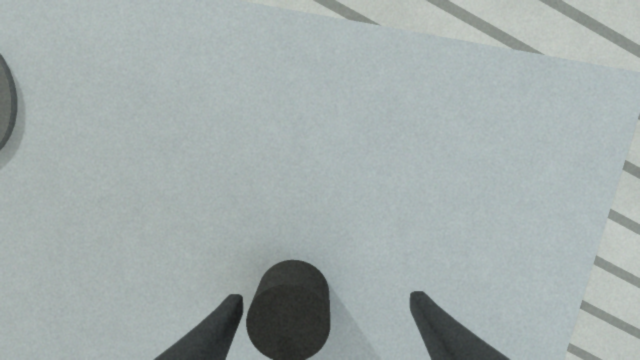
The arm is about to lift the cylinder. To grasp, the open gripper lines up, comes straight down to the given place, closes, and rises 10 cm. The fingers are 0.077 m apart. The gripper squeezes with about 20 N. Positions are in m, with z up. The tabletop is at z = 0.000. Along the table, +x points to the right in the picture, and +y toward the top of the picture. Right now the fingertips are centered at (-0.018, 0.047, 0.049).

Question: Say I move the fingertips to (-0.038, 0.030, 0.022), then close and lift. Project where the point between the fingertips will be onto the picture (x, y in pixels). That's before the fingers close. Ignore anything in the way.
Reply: (288, 305)

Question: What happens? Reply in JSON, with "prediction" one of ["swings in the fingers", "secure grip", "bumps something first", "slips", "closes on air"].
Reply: {"prediction": "secure grip"}

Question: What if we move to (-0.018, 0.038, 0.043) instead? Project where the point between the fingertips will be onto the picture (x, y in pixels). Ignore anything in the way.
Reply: (326, 313)

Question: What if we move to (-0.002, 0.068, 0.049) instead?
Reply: (360, 258)
